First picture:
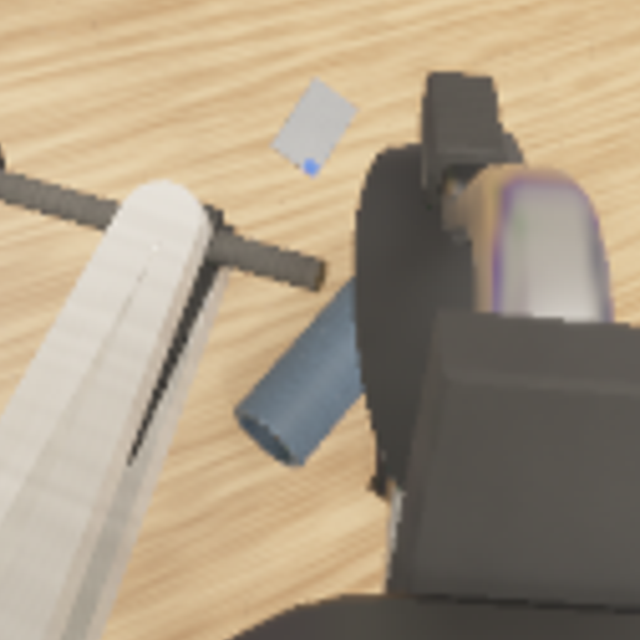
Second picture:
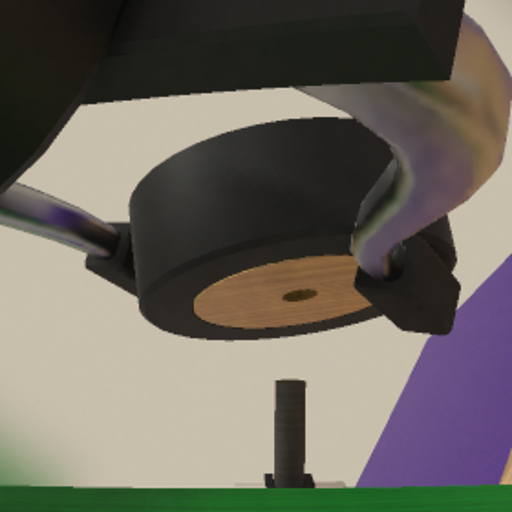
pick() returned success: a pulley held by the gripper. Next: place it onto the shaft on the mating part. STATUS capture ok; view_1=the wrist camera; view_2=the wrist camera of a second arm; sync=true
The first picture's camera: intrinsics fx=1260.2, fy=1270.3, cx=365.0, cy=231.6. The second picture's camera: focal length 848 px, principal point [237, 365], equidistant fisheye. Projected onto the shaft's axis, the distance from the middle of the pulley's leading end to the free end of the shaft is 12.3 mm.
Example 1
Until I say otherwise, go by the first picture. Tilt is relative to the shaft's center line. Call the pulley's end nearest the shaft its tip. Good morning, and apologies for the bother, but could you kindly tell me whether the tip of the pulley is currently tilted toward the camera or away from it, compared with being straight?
Away
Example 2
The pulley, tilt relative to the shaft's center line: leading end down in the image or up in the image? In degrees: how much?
down, 20 deg
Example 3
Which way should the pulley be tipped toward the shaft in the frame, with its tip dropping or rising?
rising
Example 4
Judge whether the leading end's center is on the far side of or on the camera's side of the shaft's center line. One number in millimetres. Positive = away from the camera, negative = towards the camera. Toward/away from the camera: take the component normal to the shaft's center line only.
0.5
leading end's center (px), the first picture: [406, 325]
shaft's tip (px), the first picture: [321, 276]
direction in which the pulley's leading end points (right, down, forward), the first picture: [-0.95, 0.11, 0.29]
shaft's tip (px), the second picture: [290, 381]
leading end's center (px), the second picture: [300, 295]
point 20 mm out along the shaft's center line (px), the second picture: [290, 241]
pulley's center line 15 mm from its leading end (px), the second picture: [283, 198]
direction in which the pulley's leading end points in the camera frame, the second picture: [0.14, 0.96, -0.23]
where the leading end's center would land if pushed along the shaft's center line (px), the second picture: [299, 383]
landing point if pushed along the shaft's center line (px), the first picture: [316, 299]
